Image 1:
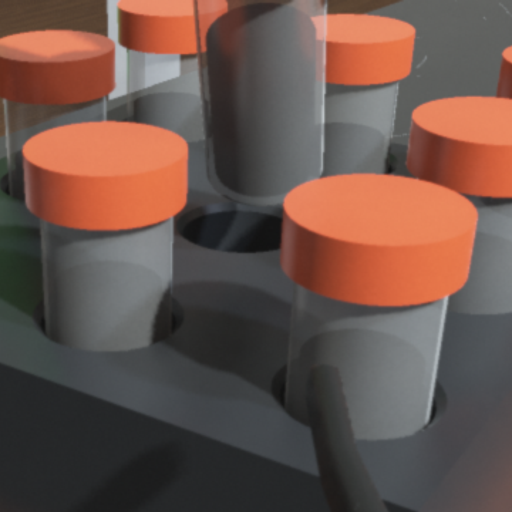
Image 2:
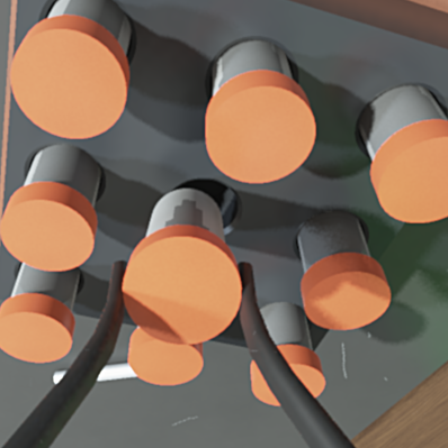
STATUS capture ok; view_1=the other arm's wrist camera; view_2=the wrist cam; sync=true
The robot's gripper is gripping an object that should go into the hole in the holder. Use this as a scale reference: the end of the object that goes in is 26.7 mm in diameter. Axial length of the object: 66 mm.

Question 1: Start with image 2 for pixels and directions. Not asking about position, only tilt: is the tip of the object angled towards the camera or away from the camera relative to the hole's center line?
Away
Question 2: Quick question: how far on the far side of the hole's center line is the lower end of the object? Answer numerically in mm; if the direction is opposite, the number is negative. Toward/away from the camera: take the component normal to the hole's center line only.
-8
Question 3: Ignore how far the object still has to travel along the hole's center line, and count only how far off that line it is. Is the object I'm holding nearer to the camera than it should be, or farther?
It's nearer than it should be.
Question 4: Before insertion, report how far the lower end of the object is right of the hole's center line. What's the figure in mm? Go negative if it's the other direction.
-6
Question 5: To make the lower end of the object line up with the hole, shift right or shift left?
Right
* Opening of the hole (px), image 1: [241, 226]
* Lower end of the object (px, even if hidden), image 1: [264, 169]
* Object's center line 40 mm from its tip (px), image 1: [260, 18]
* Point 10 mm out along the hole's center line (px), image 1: [243, 187]
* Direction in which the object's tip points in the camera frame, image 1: [0.13, 0.62, 0.78]
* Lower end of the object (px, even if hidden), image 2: [186, 222]
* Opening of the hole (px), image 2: [203, 210]
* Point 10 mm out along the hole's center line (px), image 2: [203, 225]
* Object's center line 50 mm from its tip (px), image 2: [183, 271]
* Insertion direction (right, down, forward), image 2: [0.02, -0.69, 0.73]
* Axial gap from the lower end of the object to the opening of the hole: 18 mm
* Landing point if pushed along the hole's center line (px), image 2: [187, 194]
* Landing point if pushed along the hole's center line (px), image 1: [260, 241]
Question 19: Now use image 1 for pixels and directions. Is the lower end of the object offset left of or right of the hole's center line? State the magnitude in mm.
Right, 5 mm
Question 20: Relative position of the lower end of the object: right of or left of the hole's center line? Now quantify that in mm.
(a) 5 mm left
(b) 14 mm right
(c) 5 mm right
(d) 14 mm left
c
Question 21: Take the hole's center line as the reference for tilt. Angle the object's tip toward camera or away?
toward
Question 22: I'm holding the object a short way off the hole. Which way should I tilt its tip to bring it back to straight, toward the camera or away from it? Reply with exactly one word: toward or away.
toward
